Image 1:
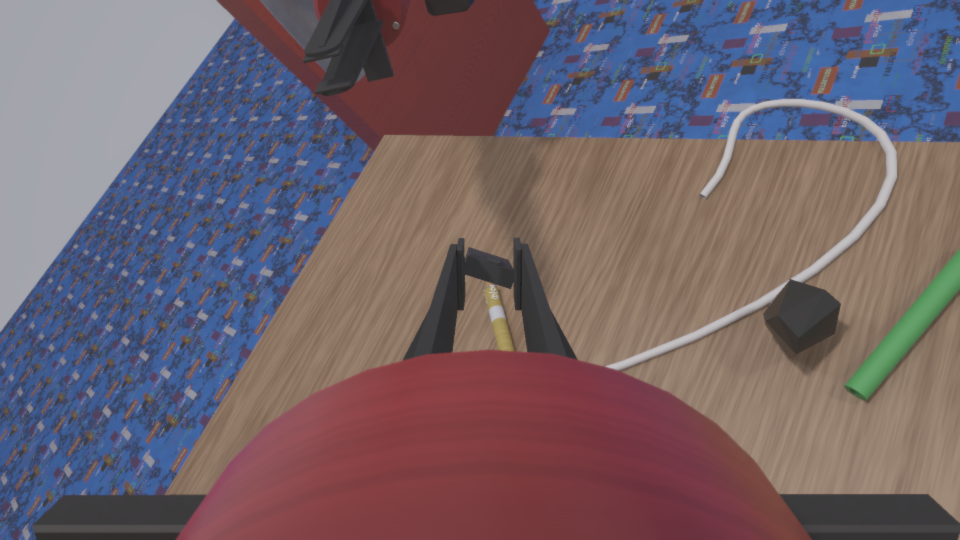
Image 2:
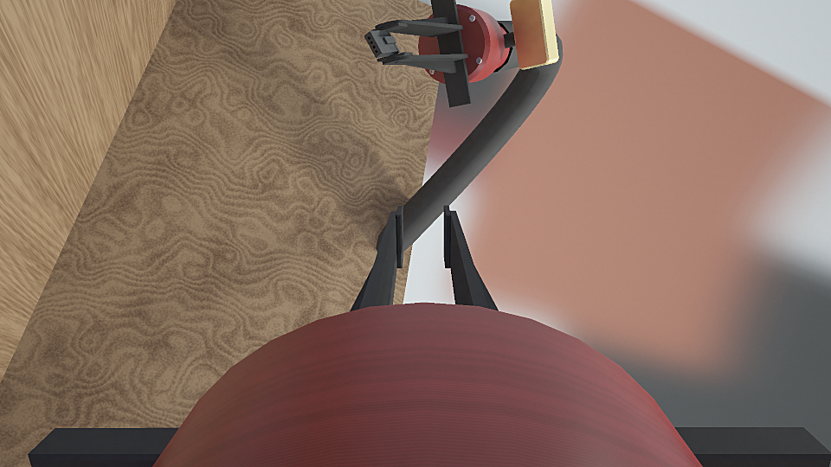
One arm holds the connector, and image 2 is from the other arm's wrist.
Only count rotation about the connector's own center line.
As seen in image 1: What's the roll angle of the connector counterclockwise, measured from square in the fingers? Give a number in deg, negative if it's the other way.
-19
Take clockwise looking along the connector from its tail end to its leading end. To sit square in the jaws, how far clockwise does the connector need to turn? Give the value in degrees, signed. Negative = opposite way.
-19
